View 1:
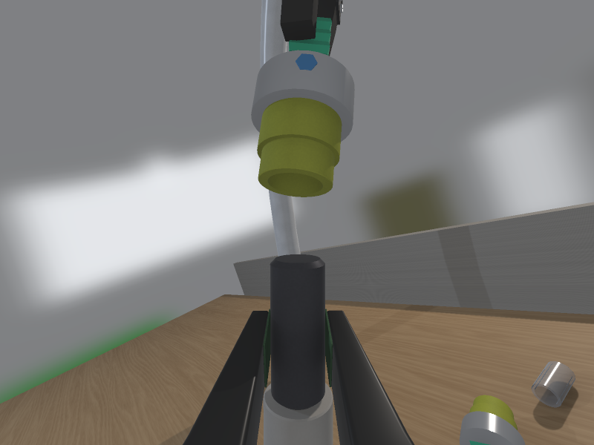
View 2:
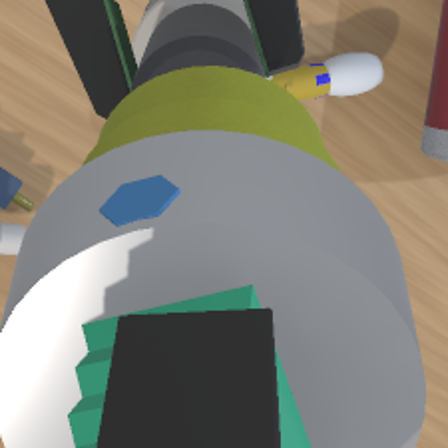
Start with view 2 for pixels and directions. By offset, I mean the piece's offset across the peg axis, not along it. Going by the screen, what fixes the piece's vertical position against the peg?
Bring it higher
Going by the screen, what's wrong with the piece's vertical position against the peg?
It's low
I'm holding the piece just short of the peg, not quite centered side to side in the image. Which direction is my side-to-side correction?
Leftward.
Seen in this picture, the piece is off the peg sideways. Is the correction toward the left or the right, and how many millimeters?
Toward the left, 1.7 mm
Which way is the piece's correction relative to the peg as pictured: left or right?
Left
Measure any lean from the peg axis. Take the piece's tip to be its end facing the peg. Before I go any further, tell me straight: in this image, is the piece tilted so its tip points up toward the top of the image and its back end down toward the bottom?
Yes
